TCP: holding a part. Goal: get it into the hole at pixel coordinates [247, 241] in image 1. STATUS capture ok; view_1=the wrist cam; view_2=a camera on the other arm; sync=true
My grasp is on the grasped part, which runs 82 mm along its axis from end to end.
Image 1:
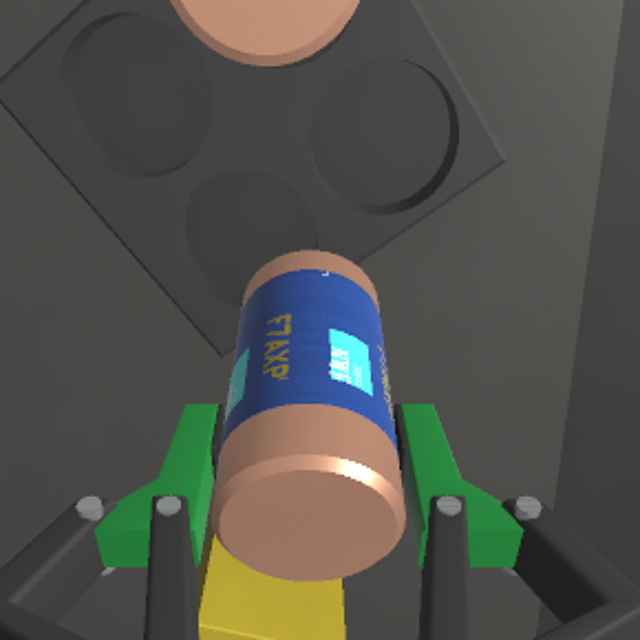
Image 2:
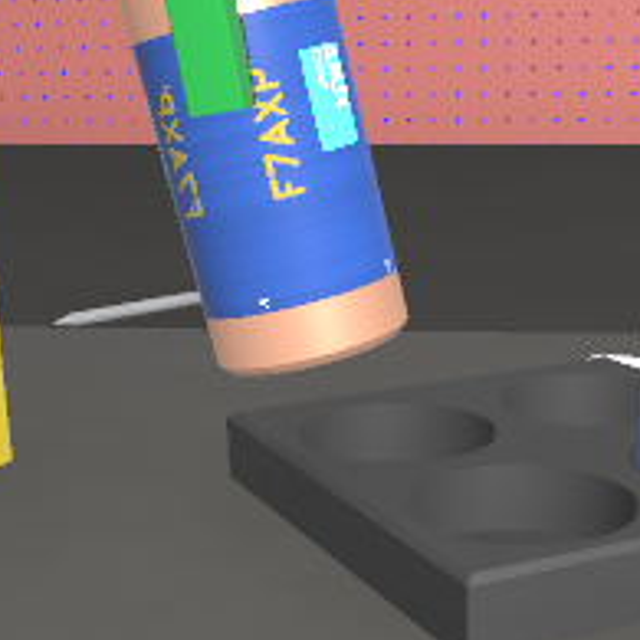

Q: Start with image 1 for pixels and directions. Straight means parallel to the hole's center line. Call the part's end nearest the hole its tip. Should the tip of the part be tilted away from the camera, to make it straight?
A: Yes

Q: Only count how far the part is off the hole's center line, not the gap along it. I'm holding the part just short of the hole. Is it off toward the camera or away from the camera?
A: It's off away from the camera.

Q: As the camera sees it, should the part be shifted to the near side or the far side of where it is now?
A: the near side

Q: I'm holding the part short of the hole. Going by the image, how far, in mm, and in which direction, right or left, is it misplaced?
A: 22.0 mm, right

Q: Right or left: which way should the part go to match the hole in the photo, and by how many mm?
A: Left, 22.0 mm

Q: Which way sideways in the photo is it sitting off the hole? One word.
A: right
